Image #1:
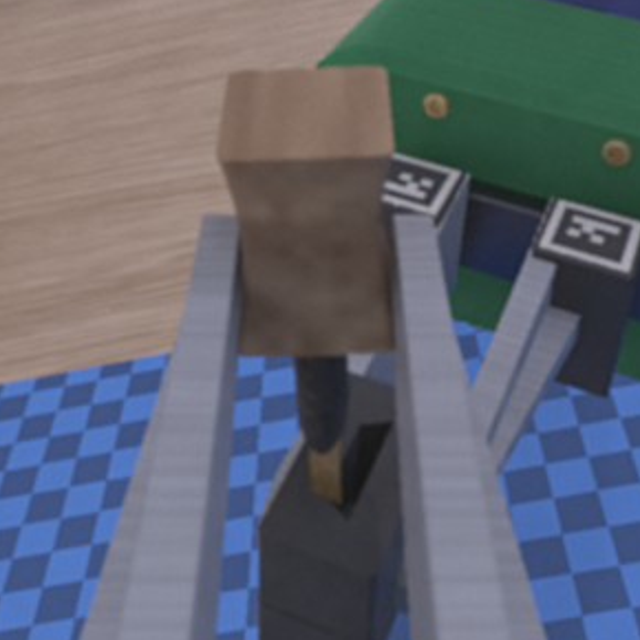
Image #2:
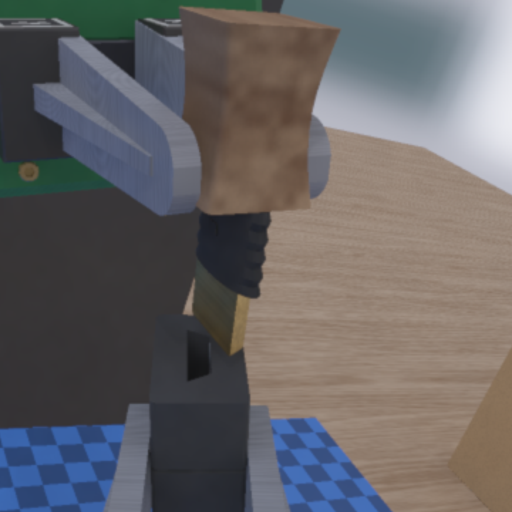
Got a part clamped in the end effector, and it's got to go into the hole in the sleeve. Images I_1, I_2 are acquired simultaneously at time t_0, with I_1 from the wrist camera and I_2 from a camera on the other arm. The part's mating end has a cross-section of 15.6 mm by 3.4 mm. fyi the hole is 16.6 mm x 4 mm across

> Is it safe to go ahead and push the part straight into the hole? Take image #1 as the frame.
Not yet. Tilt the part's back end 5° right, pivoting on its leading end. Roll it 23° clockwise, as seen from its back end. Shift the part 3.9 mm right and 1.2 mm away from the camera. Then push it straight in.
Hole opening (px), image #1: [357, 463]
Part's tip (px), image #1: [326, 454]
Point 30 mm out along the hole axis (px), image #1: [370, 282]
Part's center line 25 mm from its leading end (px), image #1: [317, 298]
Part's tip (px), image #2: [218, 333]
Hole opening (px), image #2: [198, 354]
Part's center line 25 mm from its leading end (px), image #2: [236, 190]
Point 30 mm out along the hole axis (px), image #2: [201, 180]
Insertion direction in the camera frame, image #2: [-0.01, 0.90, 0.43]
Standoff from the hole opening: 2.7 mm
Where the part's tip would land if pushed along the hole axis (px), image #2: [218, 346]
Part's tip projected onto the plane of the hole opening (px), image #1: [326, 469]

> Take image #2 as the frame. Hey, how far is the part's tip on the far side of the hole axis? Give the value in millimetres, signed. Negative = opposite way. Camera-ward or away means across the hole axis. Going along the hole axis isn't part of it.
2.5

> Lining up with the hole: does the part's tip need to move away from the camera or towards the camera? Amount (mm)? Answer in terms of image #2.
2.5 mm towards
